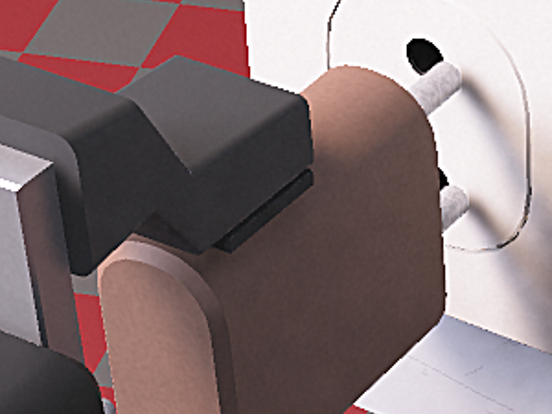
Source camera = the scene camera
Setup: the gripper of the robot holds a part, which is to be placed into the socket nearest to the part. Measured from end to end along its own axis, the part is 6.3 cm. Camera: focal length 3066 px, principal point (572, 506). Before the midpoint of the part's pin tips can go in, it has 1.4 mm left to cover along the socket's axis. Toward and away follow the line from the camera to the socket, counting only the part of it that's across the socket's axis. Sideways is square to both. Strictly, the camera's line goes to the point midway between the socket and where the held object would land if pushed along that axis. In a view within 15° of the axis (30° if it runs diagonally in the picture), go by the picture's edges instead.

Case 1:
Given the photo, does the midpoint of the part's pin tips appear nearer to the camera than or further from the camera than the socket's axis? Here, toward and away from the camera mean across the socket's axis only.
Nearer
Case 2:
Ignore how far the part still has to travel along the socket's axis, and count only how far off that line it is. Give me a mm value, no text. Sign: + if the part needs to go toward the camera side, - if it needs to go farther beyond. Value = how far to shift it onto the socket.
-3.3
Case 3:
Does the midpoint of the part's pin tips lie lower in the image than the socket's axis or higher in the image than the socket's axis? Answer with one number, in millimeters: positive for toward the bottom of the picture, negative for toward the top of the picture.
3.9
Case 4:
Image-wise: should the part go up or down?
Up
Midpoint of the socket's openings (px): (427, 120)
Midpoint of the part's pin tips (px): (454, 137)
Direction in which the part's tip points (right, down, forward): [0.52, -0.56, 0.65]
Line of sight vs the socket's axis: 47 degrees
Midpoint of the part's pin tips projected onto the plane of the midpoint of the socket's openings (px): (460, 132)
